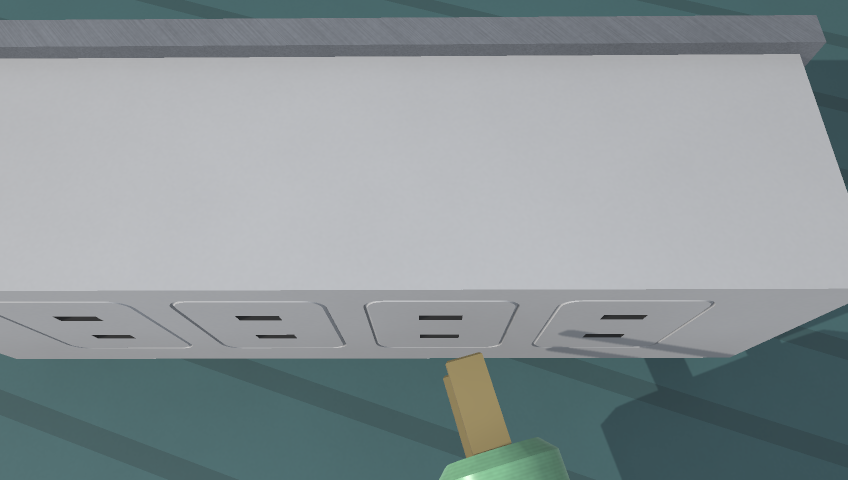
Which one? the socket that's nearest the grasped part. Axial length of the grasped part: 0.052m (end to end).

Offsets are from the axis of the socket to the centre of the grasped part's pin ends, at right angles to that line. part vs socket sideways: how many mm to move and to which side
3.6 mm, left

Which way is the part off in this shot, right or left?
It's off to the right.

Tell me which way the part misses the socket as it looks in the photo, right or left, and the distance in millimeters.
Right, 3.6 millimeters

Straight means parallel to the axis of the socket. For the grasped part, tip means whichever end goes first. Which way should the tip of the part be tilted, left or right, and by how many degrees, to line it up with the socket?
Right, 15.8 degrees

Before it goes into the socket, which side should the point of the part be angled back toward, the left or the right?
It should be angled back toward the right.

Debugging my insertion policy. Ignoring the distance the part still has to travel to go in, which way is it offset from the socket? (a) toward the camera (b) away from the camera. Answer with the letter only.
a
